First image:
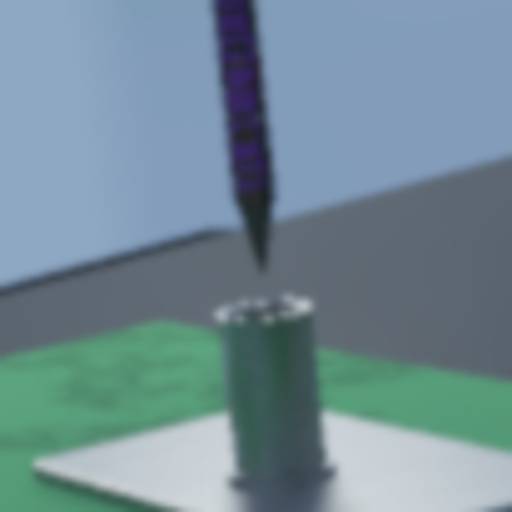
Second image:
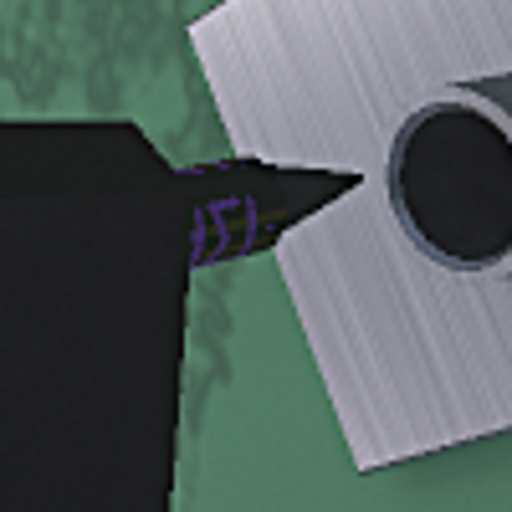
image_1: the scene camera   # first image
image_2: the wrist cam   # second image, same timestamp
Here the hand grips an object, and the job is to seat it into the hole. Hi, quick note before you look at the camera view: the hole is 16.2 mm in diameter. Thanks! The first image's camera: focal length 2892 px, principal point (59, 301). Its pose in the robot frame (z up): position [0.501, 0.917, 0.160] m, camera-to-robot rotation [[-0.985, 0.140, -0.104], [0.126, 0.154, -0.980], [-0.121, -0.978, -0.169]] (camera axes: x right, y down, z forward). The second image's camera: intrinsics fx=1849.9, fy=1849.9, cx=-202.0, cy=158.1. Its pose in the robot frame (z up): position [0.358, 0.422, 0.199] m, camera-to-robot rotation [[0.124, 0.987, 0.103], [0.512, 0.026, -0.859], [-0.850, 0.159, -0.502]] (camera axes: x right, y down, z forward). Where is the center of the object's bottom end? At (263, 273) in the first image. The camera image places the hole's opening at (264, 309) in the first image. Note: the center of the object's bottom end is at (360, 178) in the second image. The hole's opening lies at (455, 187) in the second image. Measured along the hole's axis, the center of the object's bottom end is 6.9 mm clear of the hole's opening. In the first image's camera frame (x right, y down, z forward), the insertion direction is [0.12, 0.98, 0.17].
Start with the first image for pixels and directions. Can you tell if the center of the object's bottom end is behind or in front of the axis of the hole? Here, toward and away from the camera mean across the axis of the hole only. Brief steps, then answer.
The first image: leading end at (263, 273), hole at (264, 309)
The second image: leading end at (360, 178), hole at (455, 187)
Let g be the gap along the axis, d the offset away from the first image's camera, and s the offset to the right in the first image
s ≈ 0.7 mm
In the first image it looks 8.0 mm out along the axis: 0.98 g + 0.18 d = 8.0
In the second image it looks 8.9 mm out along the axis: 0.66 g + 0.69 d - 0.3 s = 8.9
Solving: g = 7.0 mm, d = 6.5 mm
So: Behind
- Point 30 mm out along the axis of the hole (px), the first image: (249, 176)
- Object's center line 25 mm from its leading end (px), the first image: (251, 163)
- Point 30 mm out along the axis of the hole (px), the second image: (246, 238)
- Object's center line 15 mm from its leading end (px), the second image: (257, 202)
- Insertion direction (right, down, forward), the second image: [0.85, -0.16, 0.50]
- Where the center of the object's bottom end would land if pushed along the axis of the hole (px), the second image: (405, 167)
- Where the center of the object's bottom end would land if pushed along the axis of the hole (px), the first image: (266, 304)
